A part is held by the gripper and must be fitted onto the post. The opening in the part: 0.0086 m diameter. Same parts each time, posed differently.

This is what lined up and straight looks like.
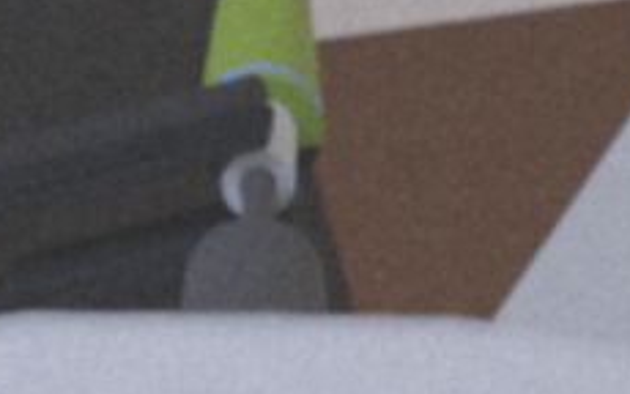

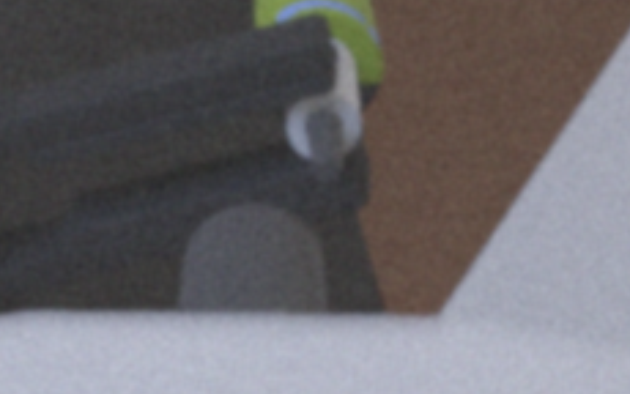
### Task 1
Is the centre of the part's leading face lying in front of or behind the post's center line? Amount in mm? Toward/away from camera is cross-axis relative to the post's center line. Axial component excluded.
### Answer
behind, 3.2 mm
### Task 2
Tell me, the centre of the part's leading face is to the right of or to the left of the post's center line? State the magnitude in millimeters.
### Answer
left, 6.8 mm
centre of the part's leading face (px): (253, 265)
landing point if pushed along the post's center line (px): (254, 207)

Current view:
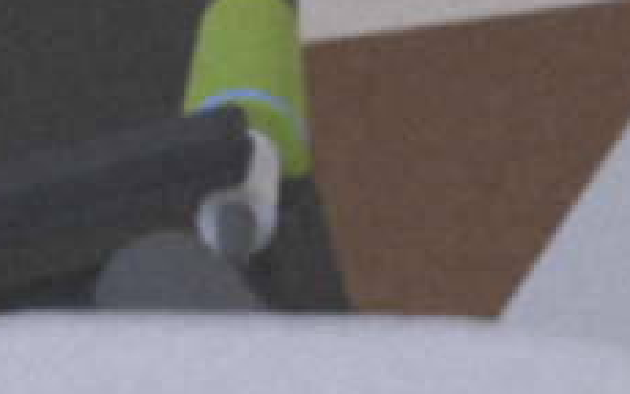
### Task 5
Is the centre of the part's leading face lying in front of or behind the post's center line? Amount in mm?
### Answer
behind, 1.1 mm
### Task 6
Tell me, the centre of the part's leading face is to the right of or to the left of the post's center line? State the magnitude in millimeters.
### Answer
left, 5.7 mm
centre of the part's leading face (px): (162, 295)
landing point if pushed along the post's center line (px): (166, 272)

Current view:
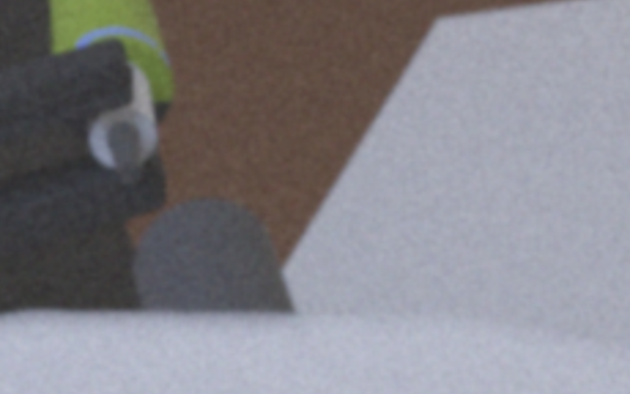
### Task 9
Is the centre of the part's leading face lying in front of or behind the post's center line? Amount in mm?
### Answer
in front, 2.8 mm
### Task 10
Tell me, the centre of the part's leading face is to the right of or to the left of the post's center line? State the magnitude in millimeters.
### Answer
right, 4.9 mm
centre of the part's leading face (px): (203, 258)
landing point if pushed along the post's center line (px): (171, 137)

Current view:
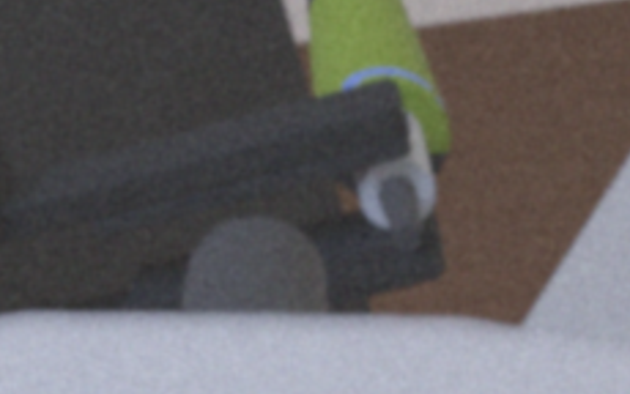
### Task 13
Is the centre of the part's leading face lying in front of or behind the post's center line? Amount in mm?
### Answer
0.0 mm
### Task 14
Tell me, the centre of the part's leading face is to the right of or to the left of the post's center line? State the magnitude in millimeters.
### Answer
left, 13.3 mm
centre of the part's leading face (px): (256, 279)
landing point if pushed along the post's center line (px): (256, 253)

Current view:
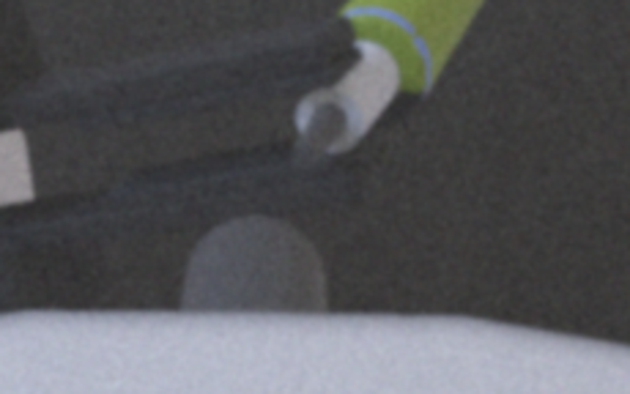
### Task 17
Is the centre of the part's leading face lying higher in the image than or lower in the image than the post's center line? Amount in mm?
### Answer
lower, 3.5 mm
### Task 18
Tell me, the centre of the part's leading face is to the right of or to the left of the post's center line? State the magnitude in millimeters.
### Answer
right, 1.3 mm
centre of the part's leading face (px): (255, 279)
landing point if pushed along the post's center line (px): (316, 191)

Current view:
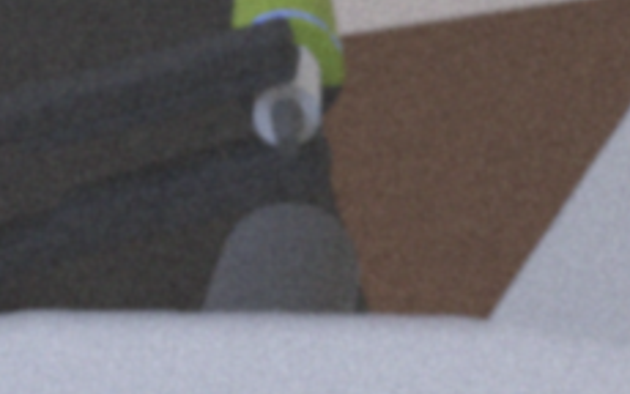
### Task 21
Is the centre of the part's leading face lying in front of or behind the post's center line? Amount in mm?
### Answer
behind, 1.4 mm
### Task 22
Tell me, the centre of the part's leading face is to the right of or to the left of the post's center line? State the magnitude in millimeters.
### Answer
right, 0.1 mm
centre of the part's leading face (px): (291, 264)
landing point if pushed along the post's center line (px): (289, 160)
